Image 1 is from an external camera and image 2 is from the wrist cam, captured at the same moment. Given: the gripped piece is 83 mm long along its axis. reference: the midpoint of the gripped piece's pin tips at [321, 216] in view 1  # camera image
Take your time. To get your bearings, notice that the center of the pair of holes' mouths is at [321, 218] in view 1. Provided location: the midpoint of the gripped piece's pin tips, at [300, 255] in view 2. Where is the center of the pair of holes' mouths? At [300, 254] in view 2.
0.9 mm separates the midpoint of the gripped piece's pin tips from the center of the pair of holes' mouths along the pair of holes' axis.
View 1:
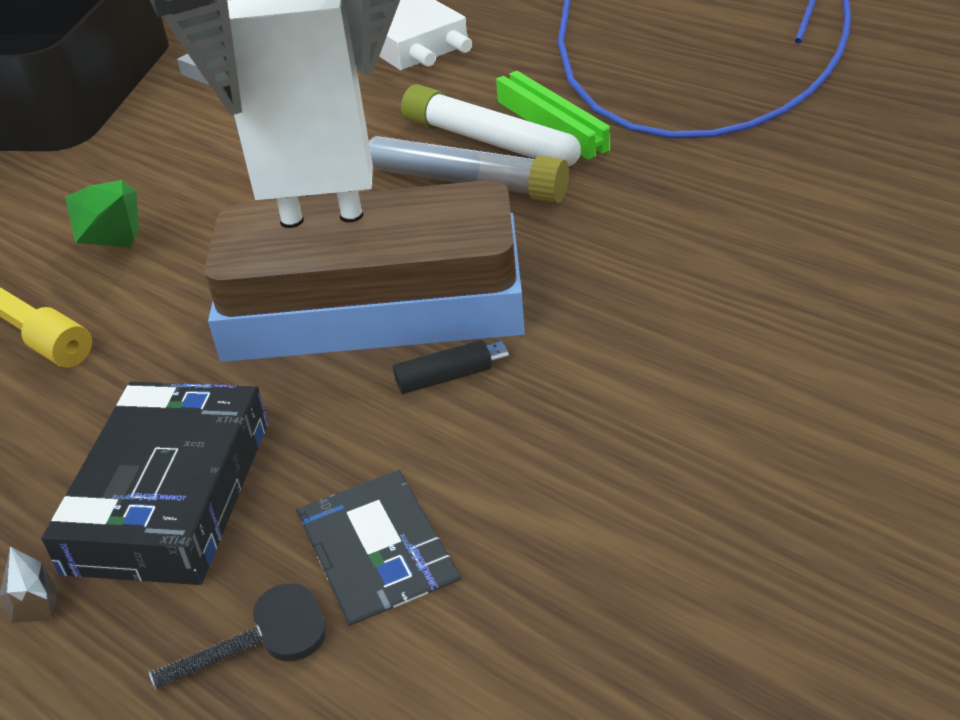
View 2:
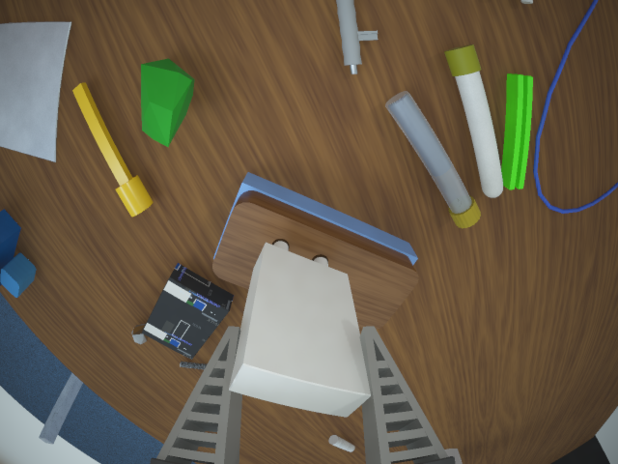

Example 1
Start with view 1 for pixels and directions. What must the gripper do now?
It's lined up and straight, so guide it straight in.

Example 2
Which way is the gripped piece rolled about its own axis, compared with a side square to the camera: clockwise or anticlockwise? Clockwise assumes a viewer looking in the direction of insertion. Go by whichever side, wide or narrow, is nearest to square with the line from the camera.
clockwise

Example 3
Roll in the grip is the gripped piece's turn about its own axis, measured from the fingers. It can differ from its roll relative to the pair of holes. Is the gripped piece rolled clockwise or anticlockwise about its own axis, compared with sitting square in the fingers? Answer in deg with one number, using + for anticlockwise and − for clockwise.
-25
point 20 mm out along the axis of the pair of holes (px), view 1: [312, 172]
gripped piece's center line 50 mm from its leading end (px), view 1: [296, 96]
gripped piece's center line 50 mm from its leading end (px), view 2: [300, 323]
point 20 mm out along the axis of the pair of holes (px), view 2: [300, 276]
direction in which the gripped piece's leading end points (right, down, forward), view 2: [-0.03, -0.45, 0.89]
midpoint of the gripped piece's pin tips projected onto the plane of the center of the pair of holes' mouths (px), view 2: [300, 254]
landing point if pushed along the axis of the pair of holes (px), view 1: [322, 218]

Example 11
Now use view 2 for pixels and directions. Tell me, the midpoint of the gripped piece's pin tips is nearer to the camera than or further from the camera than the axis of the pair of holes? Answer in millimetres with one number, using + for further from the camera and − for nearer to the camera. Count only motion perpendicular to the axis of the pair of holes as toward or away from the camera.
0

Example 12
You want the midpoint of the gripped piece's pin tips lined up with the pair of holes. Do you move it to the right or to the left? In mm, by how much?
0 mm
